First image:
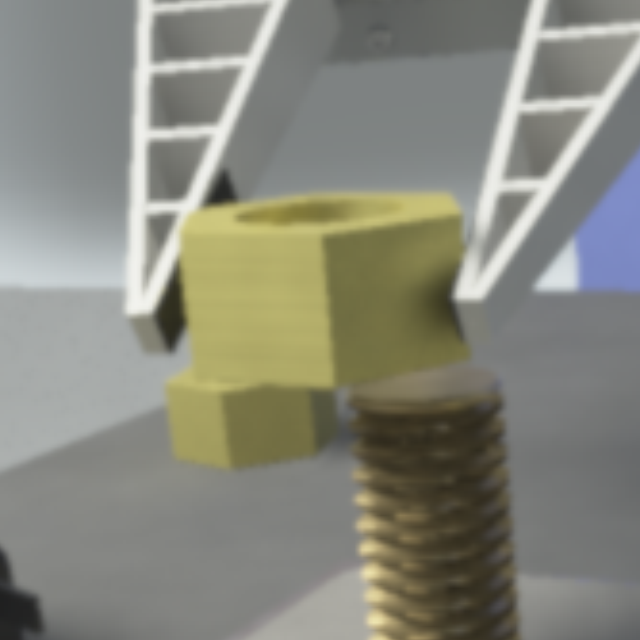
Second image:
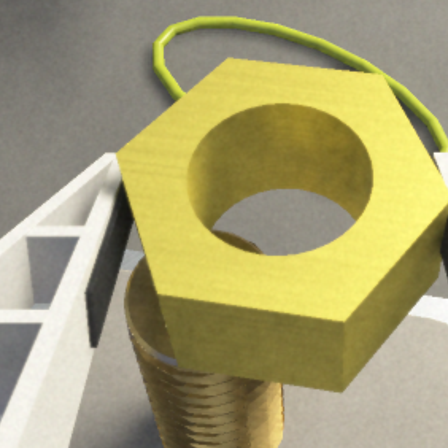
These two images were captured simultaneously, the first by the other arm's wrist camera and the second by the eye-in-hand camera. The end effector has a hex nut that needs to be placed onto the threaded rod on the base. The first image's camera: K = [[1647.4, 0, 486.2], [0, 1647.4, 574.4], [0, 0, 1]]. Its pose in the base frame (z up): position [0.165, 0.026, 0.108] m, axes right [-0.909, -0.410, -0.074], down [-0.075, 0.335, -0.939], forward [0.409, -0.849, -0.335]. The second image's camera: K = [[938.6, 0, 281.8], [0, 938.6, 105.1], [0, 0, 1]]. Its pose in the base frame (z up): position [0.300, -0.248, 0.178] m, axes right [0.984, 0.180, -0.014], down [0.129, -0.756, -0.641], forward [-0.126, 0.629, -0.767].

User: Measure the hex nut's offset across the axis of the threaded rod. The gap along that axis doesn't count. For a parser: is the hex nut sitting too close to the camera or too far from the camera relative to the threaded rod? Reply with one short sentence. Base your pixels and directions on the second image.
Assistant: It is too far from the camera.

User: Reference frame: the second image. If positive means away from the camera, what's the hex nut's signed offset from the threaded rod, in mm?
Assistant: +2 mm

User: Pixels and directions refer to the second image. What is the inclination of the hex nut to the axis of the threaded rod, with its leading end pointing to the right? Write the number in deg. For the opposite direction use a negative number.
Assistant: 1

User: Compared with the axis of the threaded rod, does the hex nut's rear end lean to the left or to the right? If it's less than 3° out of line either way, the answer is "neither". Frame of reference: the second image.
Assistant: neither
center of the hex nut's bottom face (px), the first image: [332, 354]
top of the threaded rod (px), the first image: [423, 382]
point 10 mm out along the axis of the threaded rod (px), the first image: [417, 314]
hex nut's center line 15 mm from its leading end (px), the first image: [323, 250]
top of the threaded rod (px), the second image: [201, 293]
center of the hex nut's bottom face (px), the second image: [285, 256]
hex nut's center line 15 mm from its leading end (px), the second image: [281, 198]
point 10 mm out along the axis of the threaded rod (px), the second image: [195, 258]
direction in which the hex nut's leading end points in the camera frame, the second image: [0.04, 0.64, 0.76]
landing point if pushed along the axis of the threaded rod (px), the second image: [285, 274]
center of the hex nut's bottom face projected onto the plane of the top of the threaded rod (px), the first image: [336, 388]
